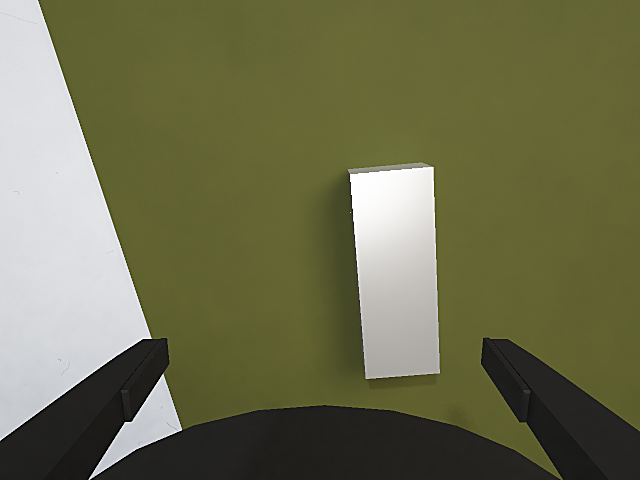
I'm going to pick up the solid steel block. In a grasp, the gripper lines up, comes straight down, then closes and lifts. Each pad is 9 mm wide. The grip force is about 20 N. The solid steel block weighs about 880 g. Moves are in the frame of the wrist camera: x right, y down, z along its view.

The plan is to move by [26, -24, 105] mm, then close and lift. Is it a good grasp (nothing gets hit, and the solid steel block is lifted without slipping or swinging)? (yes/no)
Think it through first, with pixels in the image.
Open fingertips: [282, 257] and [460, 257]
Their height above the table: 7 mm
Way in: clear.
The fingers overlap it by 19 mm from their tips.
Width at the pads: 39 mm
Once gripped, the pads press on it about 5° from head-on.
Weight: about 880 g
Center of mass: [393, 271], 6 mm horizontally from the middle of where it's gripped
The pads can hold that.
Answer: yes
